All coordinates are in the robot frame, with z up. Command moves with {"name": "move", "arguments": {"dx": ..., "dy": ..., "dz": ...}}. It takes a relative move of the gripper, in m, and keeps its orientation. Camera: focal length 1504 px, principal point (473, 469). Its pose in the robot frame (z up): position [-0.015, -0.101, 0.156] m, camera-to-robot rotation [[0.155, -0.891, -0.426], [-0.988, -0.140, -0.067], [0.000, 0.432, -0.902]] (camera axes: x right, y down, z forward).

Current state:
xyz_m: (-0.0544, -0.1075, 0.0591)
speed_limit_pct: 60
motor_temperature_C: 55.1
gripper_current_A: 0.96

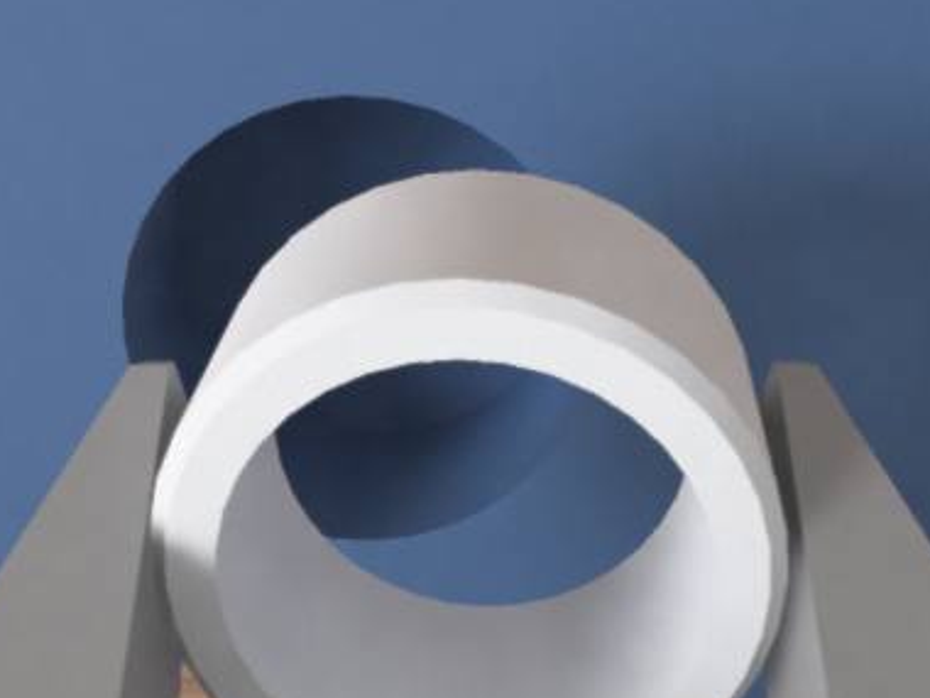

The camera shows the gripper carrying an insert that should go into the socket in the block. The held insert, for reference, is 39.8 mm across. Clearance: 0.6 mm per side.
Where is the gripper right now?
(-0.0544, -0.1075, 0.0591)
